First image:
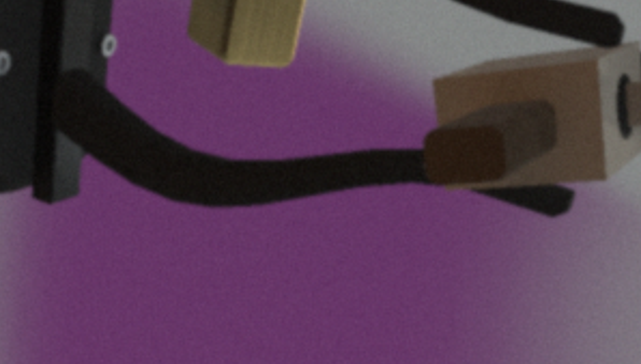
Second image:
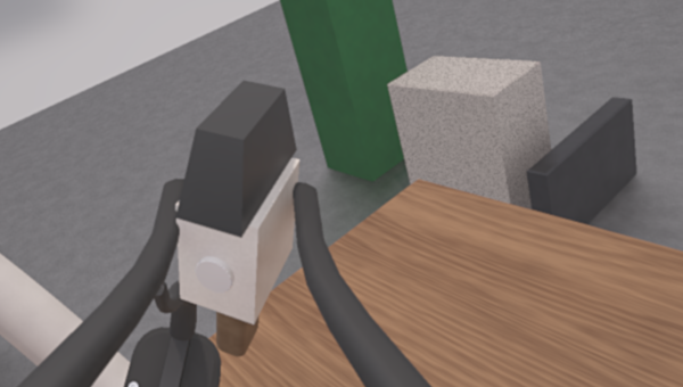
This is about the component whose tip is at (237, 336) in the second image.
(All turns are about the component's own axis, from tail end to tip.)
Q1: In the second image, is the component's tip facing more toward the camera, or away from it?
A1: Away
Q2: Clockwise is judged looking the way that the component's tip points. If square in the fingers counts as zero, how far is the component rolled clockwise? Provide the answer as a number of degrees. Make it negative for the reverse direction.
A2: +21
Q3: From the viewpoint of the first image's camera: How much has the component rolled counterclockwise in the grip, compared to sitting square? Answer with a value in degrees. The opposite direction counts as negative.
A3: +21
